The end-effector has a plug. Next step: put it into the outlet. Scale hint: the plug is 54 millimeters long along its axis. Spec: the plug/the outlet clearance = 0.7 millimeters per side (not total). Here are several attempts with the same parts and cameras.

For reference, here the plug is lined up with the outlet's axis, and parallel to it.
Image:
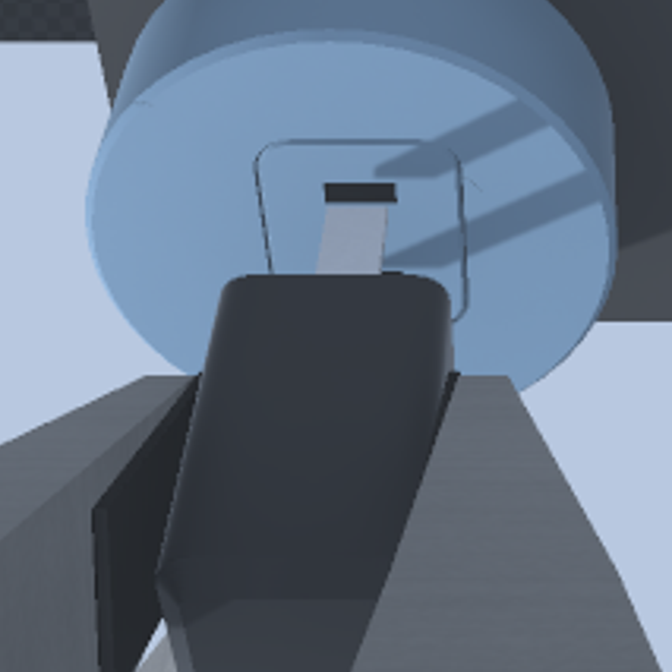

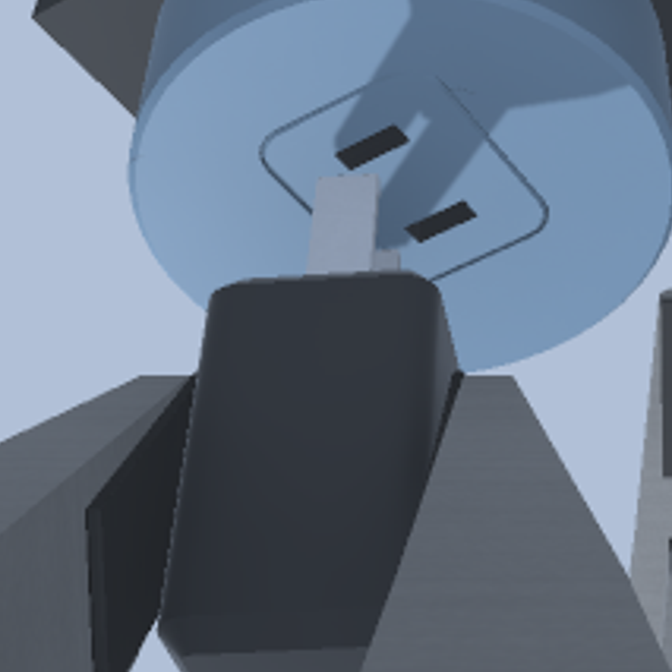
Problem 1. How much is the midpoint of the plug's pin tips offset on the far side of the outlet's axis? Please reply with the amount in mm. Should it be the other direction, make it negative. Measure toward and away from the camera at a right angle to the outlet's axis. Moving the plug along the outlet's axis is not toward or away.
+3.8

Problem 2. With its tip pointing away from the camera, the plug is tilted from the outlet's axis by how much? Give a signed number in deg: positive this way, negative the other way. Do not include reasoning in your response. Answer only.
-7.0

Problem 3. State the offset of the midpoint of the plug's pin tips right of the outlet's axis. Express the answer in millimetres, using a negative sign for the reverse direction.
-4.7
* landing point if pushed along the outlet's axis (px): (361, 209)

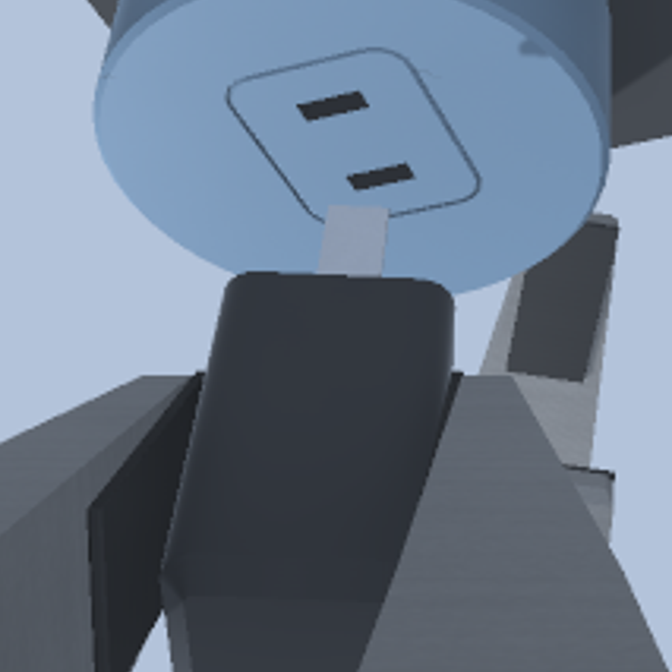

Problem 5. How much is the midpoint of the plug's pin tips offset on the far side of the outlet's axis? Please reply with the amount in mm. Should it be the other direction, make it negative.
+1.8

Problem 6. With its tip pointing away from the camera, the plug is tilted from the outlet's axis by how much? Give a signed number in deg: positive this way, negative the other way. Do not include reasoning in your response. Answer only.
+11.0

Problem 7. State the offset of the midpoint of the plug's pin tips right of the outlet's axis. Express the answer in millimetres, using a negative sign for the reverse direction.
+1.8
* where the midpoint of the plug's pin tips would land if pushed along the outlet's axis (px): (372, 154)

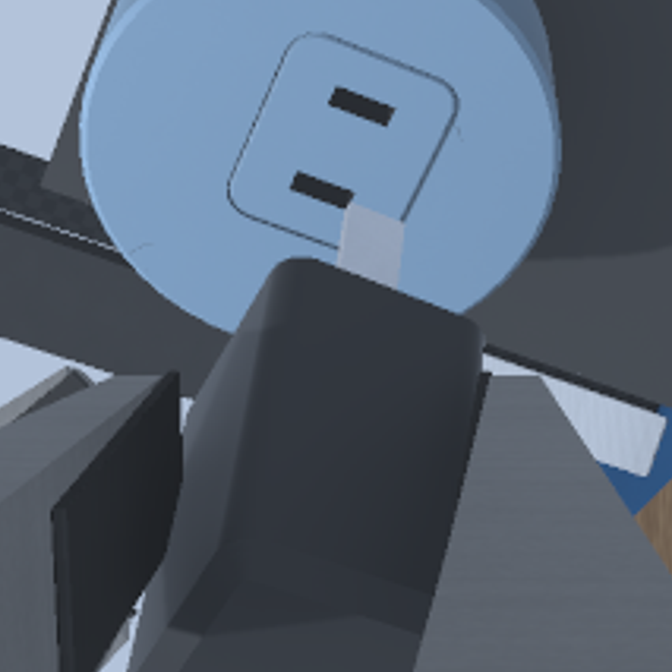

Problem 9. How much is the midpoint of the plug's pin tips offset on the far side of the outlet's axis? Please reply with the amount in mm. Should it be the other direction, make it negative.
-1.8

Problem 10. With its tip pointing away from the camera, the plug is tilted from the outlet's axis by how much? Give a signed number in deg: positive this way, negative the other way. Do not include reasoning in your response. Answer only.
-9.8

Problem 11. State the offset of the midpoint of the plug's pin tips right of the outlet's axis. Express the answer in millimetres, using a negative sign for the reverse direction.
+2.0
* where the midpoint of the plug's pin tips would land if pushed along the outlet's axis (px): (359, 137)
